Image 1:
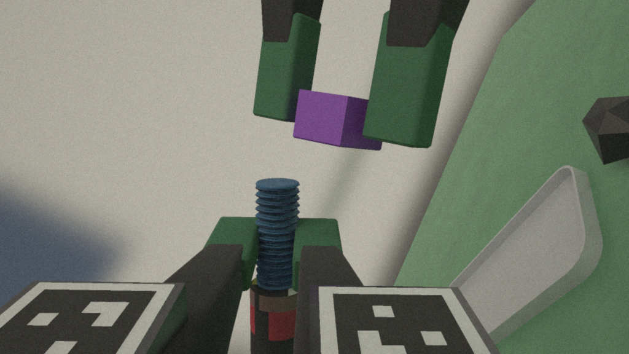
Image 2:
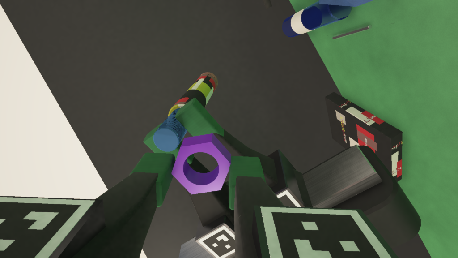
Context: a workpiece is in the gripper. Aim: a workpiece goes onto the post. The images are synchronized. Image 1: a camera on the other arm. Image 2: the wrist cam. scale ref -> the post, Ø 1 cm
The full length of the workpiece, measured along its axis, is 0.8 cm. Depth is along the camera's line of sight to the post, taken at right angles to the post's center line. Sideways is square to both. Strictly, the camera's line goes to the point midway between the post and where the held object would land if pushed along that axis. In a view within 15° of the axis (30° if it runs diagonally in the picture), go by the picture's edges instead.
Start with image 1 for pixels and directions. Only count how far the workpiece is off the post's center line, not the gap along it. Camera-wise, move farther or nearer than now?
Farther
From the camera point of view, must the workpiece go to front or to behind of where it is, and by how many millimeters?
To behind, 11 mm
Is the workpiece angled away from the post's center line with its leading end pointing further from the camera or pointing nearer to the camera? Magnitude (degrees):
0°
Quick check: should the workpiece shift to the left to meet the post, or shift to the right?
It should shift to the left.
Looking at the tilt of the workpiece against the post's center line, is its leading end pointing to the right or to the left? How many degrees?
8° left
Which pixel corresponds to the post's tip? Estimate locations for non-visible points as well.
[277, 181]
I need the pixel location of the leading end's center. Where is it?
[334, 141]
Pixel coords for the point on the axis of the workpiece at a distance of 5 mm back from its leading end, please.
[339, 115]
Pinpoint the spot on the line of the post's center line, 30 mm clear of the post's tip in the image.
[277, 38]
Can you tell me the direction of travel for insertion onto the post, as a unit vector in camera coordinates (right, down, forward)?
[-0.02, 0.98, 0.18]
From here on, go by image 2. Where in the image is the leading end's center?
[203, 158]
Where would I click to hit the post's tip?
[165, 140]
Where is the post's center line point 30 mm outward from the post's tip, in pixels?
[132, 186]
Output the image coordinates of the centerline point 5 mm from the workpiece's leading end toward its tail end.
[202, 164]
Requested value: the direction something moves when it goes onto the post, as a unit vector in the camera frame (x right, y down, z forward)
[0.10, -0.38, 0.92]
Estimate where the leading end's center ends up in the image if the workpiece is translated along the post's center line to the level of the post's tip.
[208, 145]
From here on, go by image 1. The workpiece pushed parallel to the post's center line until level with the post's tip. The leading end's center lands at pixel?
[333, 193]
